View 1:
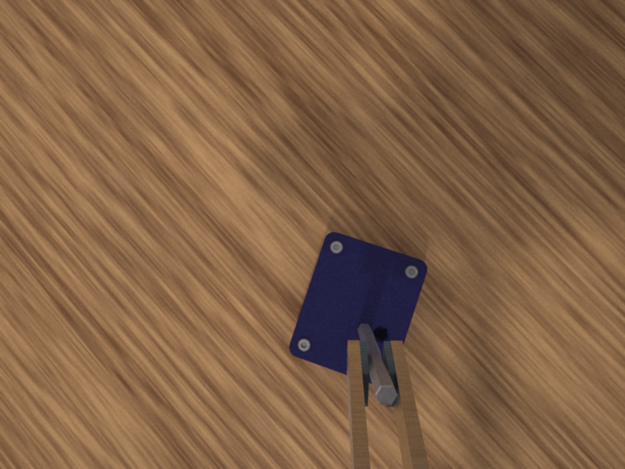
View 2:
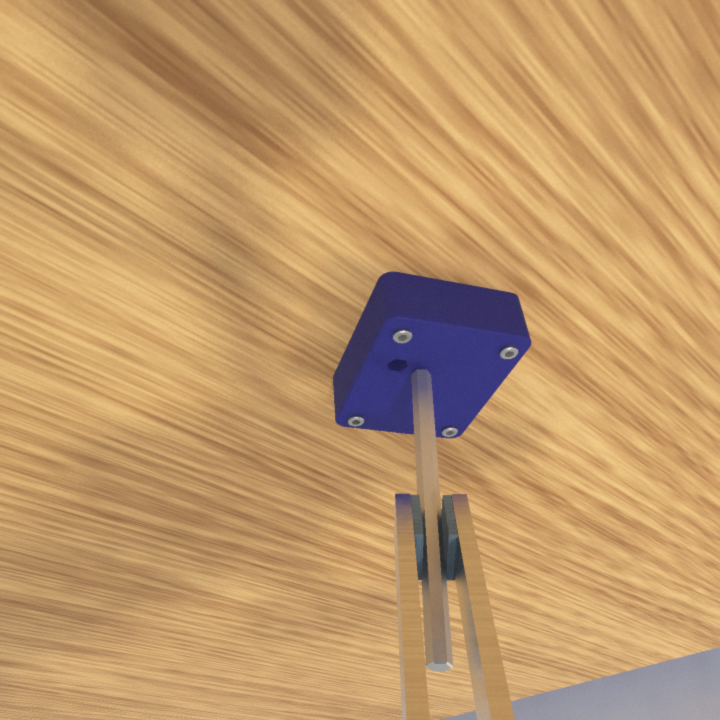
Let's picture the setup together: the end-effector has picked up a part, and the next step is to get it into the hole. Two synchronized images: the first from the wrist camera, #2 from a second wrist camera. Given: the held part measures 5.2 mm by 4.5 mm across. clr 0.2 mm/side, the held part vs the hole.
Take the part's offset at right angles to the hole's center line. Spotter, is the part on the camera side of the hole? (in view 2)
No
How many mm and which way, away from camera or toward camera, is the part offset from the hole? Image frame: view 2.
2.5 mm away from the camera.
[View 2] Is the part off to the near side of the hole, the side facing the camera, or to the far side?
far
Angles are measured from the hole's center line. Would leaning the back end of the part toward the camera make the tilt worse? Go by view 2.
Yes
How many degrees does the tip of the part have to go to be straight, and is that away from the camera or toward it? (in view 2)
7°, toward the camera
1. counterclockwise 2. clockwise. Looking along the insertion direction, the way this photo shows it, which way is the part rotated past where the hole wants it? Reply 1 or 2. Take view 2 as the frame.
1
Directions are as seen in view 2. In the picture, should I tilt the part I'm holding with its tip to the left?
Yes
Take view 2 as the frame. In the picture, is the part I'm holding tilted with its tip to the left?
No
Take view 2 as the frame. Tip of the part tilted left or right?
Right
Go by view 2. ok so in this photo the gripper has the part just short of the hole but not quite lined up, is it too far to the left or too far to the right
too far to the right
